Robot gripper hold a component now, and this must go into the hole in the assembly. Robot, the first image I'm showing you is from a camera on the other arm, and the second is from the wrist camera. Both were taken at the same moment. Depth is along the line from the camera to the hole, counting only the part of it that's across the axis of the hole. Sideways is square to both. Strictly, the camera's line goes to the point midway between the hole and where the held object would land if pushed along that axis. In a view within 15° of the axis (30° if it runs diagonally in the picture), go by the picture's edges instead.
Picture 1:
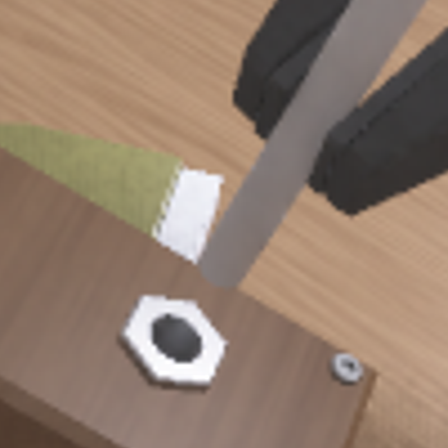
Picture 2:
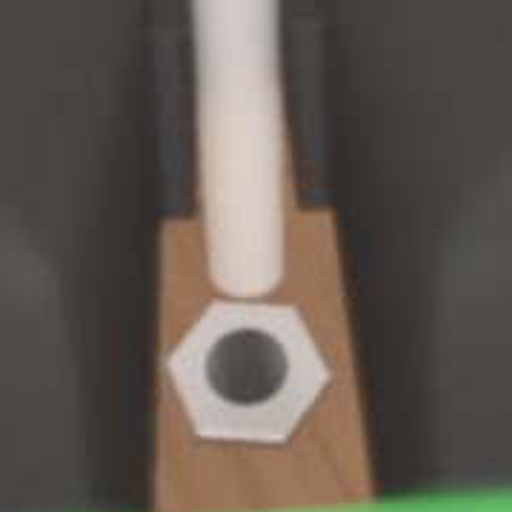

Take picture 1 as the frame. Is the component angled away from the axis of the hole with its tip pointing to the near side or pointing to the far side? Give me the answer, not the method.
Far side

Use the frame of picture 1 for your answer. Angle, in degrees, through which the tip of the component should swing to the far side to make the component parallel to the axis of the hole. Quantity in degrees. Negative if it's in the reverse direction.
-7.3

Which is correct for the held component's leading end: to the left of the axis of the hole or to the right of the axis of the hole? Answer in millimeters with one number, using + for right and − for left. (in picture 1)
-0.7

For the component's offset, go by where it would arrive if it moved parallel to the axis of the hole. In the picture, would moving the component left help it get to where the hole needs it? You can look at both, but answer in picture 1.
No

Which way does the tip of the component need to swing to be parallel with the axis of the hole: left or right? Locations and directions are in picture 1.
Left

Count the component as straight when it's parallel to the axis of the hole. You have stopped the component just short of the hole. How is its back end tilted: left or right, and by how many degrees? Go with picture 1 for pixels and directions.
Left, 2.4°

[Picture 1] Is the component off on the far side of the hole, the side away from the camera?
No

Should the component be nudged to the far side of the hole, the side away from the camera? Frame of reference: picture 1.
Yes

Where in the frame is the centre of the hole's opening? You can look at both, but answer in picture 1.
(176, 338)

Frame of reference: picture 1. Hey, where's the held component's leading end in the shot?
(222, 266)

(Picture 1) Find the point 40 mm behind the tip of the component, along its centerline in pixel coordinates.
(353, 57)

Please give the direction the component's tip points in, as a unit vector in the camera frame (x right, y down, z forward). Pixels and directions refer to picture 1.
[-0.27, 0.42, 0.87]

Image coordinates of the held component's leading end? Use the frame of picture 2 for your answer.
(246, 266)

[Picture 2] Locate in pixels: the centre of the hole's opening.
(246, 366)

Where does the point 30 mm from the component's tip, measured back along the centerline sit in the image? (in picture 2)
(234, 5)

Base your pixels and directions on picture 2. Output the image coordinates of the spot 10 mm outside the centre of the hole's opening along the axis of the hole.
(243, 310)

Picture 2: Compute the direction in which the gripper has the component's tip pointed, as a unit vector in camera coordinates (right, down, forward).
[0.01, 0.79, 0.61]

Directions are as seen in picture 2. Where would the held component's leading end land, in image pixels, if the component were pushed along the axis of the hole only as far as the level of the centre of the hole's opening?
(251, 357)

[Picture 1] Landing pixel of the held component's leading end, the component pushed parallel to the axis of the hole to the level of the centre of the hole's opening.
(170, 338)
